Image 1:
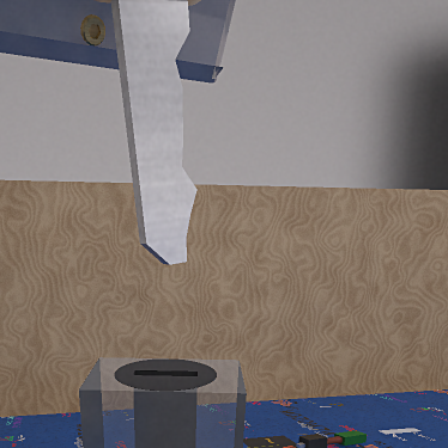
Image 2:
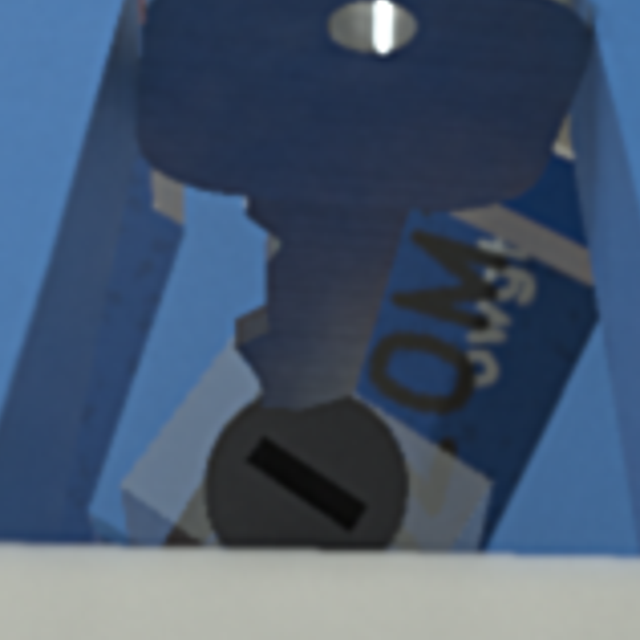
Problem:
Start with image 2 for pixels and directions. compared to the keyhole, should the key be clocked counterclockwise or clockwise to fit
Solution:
clockwise
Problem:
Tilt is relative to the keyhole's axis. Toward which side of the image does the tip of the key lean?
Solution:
Left
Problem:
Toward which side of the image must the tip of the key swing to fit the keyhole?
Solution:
Right
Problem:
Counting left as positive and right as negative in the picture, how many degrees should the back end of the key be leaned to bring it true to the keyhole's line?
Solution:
5°
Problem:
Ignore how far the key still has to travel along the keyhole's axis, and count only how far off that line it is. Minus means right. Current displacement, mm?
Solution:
2 mm
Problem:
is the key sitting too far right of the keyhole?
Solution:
no
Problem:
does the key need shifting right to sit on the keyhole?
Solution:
yes
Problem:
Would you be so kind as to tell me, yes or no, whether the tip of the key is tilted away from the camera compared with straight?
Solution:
Yes
